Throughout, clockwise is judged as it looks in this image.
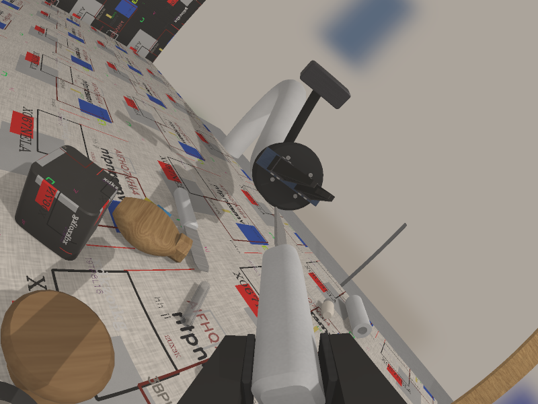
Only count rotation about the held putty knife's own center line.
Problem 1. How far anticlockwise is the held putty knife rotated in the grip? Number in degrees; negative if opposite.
18
